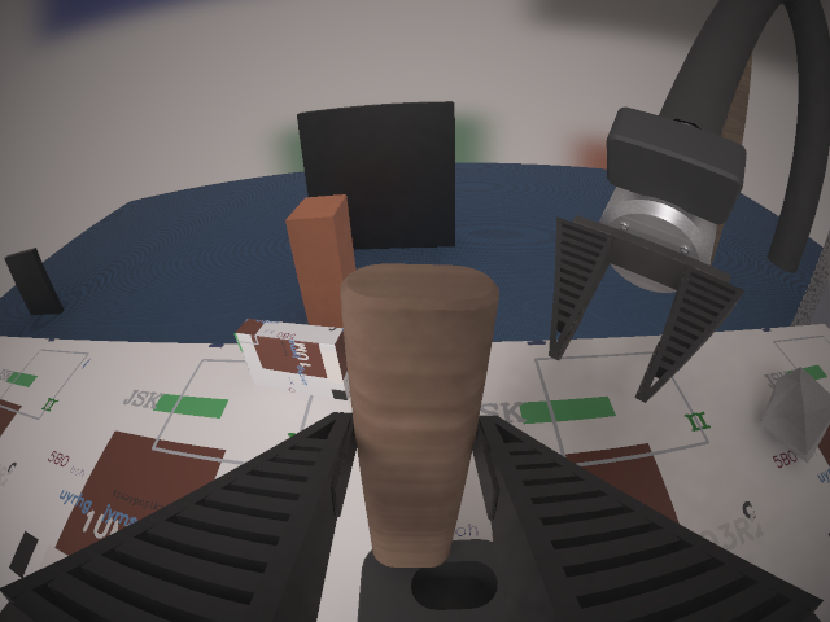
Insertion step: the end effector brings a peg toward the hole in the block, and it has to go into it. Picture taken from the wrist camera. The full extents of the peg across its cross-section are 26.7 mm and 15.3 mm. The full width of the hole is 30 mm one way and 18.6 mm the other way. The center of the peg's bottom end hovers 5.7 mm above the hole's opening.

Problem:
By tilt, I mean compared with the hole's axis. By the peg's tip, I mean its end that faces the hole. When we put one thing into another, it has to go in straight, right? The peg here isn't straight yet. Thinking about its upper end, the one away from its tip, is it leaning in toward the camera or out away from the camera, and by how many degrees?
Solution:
Out away from the camera, 4 degrees.
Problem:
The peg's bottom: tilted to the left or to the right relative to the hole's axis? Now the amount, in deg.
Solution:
4° left
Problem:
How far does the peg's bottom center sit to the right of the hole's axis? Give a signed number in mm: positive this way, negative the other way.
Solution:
-14.8
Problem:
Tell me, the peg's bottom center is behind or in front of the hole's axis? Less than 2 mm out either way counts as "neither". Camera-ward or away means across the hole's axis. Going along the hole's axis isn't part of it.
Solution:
Behind
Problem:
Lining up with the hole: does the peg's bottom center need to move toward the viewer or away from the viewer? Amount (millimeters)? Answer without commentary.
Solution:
12.6 mm toward
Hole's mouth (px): [454, 585]
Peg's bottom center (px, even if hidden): [411, 549]
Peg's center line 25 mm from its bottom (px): [412, 517]
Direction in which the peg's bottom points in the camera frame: [-0.02, 0.86, 0.51]
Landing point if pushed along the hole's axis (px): [411, 554]
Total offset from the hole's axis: 19.4 mm
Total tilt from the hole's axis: 6°
